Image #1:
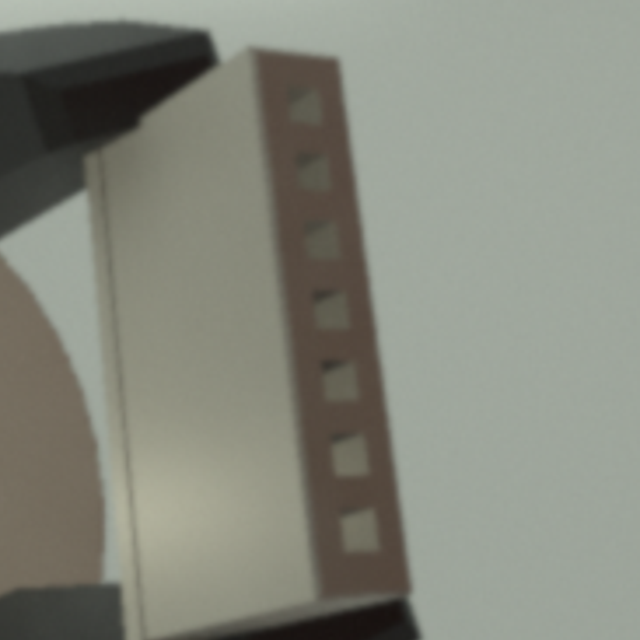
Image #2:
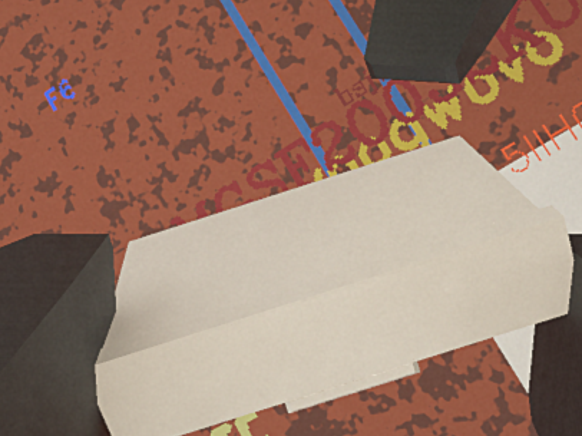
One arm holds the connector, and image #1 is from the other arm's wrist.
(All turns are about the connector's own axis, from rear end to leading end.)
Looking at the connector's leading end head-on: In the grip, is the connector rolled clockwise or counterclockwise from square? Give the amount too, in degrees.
17.7 degrees clockwise
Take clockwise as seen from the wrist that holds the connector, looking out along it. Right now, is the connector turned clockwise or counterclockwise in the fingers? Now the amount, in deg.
17.7 degrees counterclockwise
